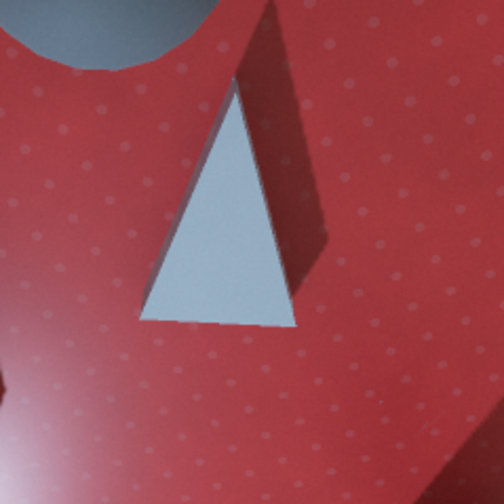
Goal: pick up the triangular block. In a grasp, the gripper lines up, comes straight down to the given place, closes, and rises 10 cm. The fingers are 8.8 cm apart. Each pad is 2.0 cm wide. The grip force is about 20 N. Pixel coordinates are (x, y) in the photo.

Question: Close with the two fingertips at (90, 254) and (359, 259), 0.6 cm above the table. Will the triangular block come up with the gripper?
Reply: Yes
